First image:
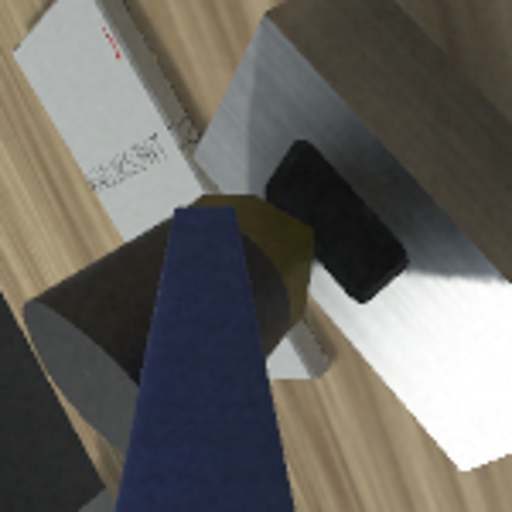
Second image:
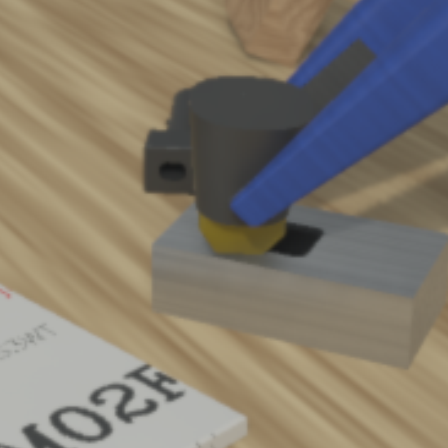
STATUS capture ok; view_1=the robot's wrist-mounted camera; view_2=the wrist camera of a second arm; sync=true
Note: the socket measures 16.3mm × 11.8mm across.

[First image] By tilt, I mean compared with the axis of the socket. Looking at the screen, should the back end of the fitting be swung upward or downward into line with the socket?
upward

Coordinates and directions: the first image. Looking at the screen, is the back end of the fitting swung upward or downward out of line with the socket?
downward

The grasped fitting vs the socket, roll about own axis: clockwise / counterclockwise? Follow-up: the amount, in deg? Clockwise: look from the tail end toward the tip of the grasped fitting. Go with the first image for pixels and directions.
Counterclockwise, 25°

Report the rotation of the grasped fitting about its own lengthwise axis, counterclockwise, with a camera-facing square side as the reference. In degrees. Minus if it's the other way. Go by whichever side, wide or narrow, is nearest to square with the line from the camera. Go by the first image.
+32

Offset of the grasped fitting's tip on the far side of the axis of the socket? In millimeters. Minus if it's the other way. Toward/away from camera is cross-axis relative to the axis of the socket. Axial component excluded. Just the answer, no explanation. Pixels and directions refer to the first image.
+8

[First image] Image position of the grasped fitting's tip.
(282, 230)

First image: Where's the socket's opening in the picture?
(331, 224)

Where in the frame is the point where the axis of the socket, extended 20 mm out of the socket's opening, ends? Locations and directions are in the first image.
(201, 320)

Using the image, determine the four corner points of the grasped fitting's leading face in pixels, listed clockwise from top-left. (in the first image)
(251, 192), (313, 229), (312, 268), (253, 231)

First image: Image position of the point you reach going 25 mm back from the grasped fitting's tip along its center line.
(131, 362)

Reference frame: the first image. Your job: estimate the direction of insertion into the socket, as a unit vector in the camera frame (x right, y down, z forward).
[0.73, -0.51, 0.46]

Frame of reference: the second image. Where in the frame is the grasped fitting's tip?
(237, 244)

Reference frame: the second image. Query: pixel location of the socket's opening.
(271, 235)

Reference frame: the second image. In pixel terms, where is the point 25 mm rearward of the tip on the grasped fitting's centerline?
(248, 126)

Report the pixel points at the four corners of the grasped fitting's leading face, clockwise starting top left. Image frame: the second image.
(212, 234), (261, 236), (264, 254), (213, 252)

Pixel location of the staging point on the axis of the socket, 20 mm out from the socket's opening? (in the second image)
(274, 139)

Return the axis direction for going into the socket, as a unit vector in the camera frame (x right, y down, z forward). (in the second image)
[0.01, 0.93, 0.37]

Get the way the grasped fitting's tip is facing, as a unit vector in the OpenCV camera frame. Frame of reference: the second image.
[-0.04, 0.90, 0.44]

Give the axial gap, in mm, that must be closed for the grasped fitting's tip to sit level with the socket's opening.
1 mm

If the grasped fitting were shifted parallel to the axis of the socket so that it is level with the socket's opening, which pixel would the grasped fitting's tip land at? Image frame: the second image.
(237, 247)

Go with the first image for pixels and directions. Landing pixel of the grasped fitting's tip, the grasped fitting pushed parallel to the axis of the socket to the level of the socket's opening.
(285, 228)
